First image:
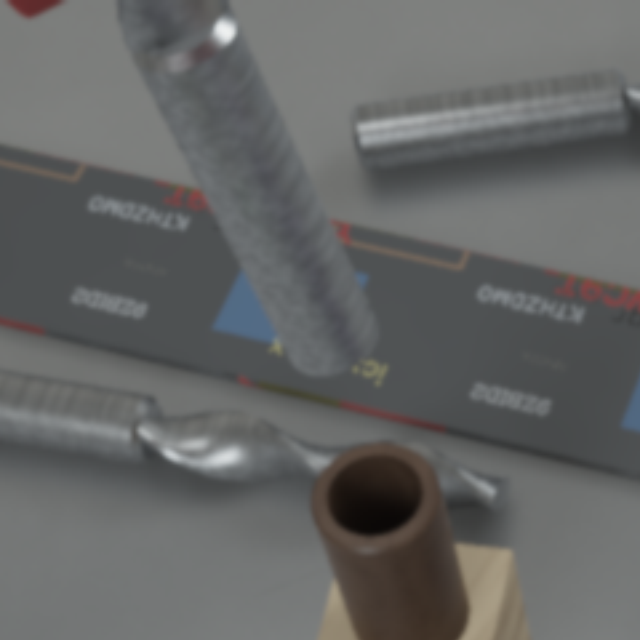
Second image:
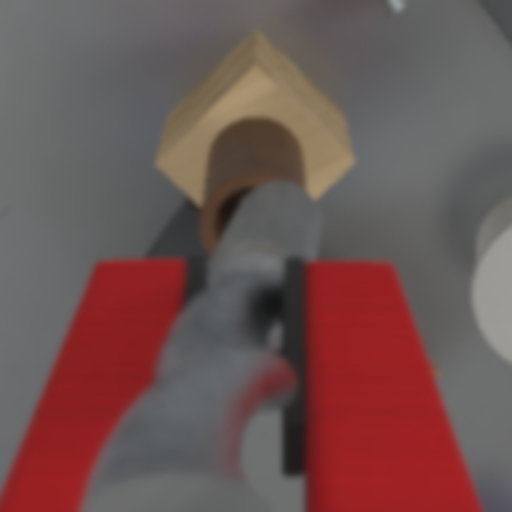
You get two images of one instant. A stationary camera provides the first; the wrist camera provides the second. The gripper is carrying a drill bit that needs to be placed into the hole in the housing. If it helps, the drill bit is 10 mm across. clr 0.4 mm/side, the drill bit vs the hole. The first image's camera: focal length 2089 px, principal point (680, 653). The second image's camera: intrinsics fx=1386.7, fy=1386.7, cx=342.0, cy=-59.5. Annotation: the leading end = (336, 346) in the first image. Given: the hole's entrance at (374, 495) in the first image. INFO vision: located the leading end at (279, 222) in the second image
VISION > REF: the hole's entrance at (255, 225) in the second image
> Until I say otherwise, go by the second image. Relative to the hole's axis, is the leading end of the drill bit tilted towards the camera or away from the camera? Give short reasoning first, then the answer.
If it were straight, the drill bit would be seen about 20° from end-on
It's seen about 9° from end-on
Its tail end leans 20 - 9 = 11° towards the camera, so its leading end points away from the camera
So: Away
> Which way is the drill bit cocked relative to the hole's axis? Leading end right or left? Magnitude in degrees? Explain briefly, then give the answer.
Leading end at (279, 222)
50 mm back along its center line: (245, 319)
If it were straight, that would be at (288, 432)
The difference has a component of 40.5 px left
At about 12.23 px/mm, that's 40.5 / 12.23 = 3.3 mm
Its tail end leans asin(3.3 / 50) = 4° that way, so its leading end points right
So: 4° right
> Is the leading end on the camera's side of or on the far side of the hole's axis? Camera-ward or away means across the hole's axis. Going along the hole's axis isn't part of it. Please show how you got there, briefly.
The second image: leading end at (279, 222), hole at (255, 225)
The first image: leading end at (336, 346), hole at (374, 495)
Let g be the gap along the axis, d the offset away from the second image's camera, and s the offset to the right in the second image
s ≈ 3.0 mm
In the second image it looks -0.4 mm out along the axis: 0.34 g + 0.94 d - 0.02 s = -0.4
In the first image it looks 16.1 mm out along the axis: 0.56 g - 0.79 d + 0.27 s = 16.1
Solving: g = 17.7 mm, d = -6.8 mm
So: Camera's side
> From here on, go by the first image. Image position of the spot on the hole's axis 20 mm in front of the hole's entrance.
(342, 390)
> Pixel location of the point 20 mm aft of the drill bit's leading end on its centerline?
(268, 207)
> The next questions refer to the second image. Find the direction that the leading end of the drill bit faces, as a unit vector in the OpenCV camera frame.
[0.01, 0.04, 1.00]
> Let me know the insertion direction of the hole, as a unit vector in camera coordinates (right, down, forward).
[-0.06, -0.14, 0.99]
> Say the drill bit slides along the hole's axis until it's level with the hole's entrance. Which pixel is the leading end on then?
(277, 175)
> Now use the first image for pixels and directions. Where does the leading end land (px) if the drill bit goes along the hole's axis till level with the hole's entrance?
(365, 441)
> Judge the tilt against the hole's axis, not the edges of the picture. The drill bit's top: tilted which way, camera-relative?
Away from the camera.
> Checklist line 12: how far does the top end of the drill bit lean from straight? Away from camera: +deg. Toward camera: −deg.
9°
